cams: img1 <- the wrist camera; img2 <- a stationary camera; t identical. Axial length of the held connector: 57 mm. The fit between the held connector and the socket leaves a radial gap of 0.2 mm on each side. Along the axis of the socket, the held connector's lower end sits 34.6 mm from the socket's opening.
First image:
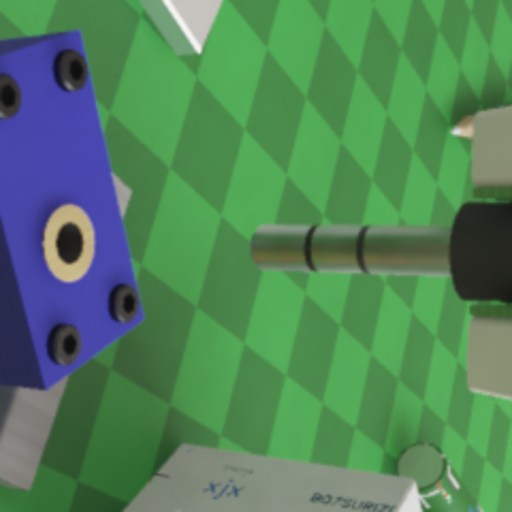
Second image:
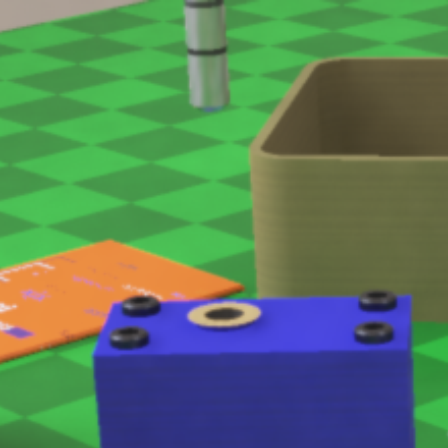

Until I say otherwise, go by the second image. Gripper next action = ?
It's lined up and straight, so slide it straight in.
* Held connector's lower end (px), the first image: [257, 247]
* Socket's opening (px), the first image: [69, 243]
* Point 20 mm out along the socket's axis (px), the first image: [172, 245]
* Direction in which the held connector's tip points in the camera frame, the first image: [-0.82, -0.02, 0.57]
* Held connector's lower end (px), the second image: [210, 108]
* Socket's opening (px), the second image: [224, 314]
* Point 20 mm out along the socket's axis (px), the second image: [216, 197]
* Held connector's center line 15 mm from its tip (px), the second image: [204, 13]
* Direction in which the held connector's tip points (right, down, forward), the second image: [0.03, 0.88, 0.47]
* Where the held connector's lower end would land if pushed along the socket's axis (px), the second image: [224, 314]
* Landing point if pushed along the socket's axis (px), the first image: [69, 243]
